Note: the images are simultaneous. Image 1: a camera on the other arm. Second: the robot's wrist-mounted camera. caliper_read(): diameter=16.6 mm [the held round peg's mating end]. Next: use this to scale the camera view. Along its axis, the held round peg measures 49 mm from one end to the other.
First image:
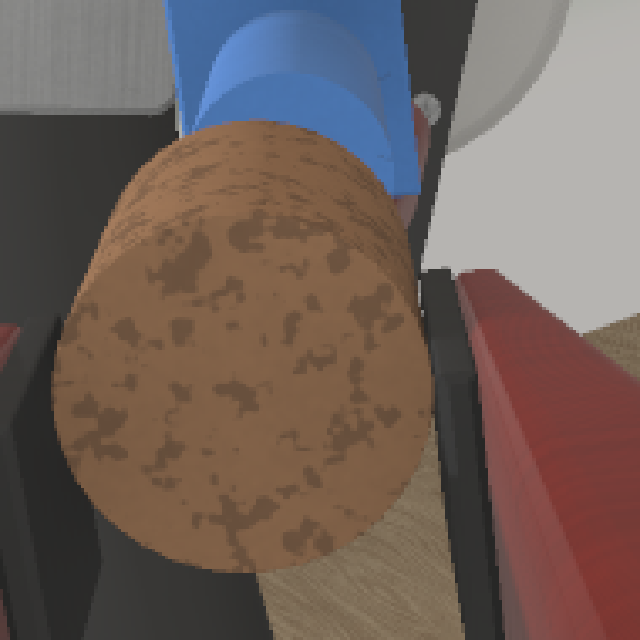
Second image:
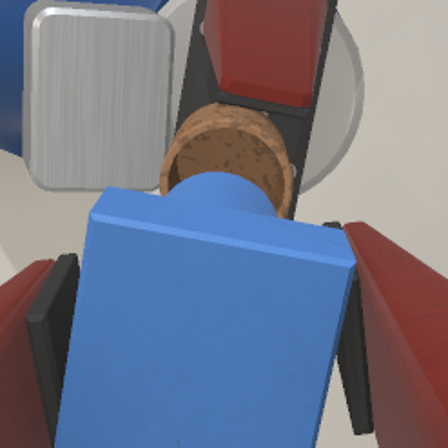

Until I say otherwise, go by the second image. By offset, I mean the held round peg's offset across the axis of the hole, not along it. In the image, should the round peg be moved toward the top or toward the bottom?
Top

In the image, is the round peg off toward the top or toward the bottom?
Bottom
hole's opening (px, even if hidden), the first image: x=257, y=270
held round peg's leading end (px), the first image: x=289, y=176
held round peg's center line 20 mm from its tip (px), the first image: x=292, y=127
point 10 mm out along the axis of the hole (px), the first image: x=261, y=233
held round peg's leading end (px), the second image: x=216, y=235
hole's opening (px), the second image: x=226, y=186
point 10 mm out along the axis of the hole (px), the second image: x=225, y=199
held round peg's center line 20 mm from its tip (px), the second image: x=211, y=276
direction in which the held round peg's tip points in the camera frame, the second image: [-0.06, -0.27, 0.96]
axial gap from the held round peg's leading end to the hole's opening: 25.4 mm
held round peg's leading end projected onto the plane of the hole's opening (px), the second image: x=221, y=197
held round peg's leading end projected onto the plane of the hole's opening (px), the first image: x=284, y=260

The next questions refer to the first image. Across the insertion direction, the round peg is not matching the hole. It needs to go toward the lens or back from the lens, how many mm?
Back from the lens, 0.8 mm.
